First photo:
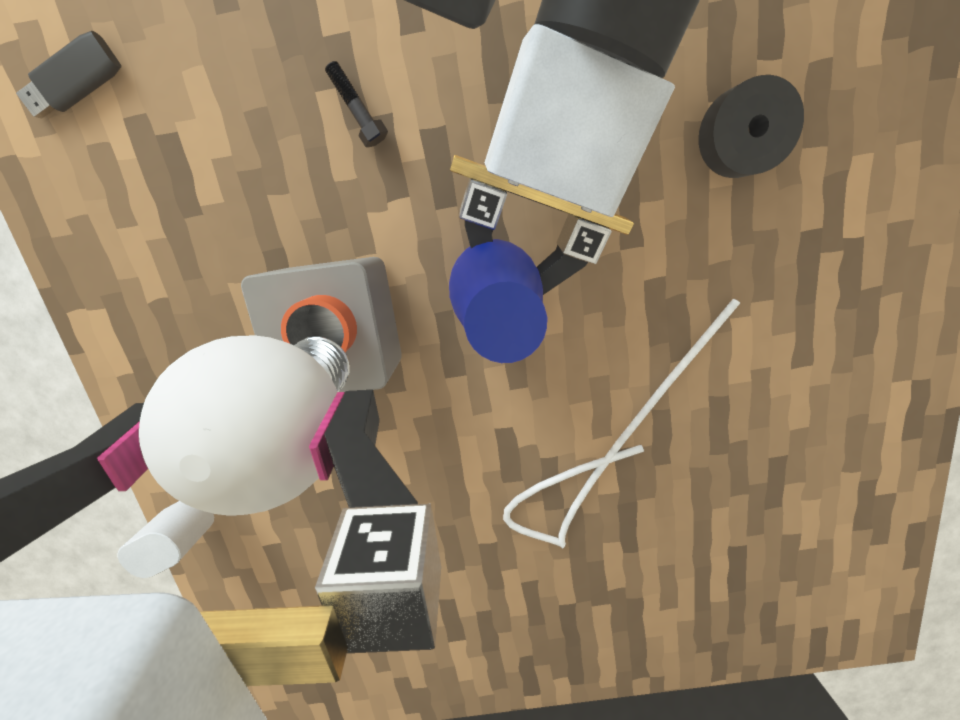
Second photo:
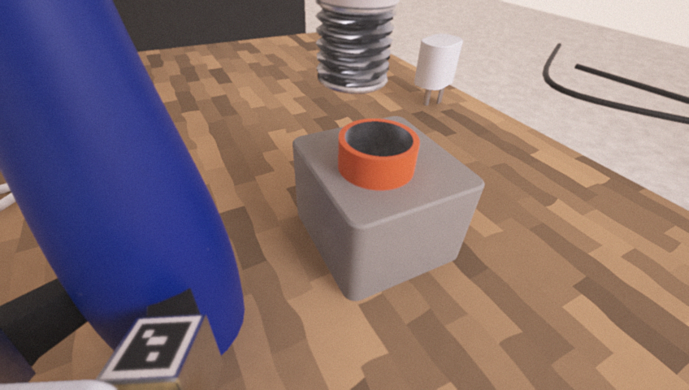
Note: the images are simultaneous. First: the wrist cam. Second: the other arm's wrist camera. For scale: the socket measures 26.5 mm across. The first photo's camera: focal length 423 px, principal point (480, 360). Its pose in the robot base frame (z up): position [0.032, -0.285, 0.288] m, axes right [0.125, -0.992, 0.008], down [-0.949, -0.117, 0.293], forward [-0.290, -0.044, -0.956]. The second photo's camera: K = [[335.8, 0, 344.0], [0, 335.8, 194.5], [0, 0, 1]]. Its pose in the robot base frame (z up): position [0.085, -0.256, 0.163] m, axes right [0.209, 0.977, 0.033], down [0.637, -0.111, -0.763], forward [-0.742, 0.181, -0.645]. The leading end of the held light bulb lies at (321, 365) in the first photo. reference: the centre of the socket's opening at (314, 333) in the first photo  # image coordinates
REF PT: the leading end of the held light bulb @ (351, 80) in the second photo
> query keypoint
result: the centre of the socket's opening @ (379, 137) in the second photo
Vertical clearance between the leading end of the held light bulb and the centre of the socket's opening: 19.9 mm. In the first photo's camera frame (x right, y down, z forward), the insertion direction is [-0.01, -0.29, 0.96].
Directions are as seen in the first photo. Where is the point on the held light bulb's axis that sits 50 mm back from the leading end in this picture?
(262, 413)

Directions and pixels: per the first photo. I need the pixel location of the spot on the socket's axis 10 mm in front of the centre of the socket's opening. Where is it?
(306, 338)

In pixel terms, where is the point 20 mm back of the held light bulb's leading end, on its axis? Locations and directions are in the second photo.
(355, 19)

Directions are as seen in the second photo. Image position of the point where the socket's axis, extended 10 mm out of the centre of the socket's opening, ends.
(381, 113)

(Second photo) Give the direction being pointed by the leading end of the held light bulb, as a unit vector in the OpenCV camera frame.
[-0.04, 0.76, 0.65]

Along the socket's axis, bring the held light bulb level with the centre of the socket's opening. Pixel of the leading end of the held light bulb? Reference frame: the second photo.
(349, 129)

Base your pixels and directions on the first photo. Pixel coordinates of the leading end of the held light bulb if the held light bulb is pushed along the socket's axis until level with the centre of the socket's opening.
(335, 352)

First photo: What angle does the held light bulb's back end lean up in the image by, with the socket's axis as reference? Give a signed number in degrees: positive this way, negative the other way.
+0.6

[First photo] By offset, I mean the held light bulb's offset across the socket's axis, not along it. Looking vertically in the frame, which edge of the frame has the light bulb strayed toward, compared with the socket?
The bottom edge

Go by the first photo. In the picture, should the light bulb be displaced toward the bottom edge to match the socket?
No

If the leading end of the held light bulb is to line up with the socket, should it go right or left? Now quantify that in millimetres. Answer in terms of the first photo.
Left, 8.7 mm

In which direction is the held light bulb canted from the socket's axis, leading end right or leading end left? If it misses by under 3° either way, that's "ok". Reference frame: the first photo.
ok

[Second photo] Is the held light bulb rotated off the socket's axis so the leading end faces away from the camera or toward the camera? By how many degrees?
Away, 0.3°
